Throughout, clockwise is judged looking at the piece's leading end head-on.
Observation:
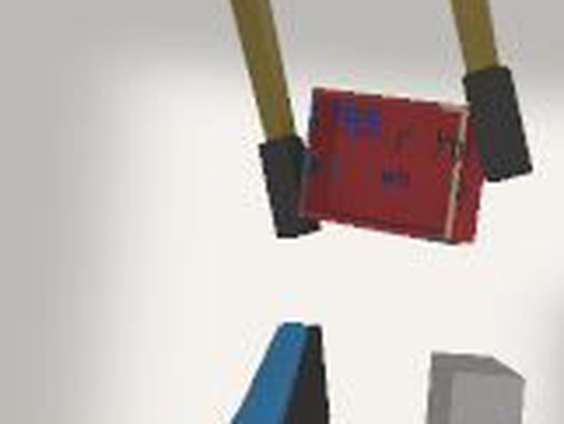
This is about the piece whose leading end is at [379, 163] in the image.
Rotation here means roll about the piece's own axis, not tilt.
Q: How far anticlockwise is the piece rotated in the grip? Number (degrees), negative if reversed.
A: -22

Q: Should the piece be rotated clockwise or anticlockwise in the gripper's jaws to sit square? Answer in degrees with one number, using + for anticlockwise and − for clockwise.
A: +22
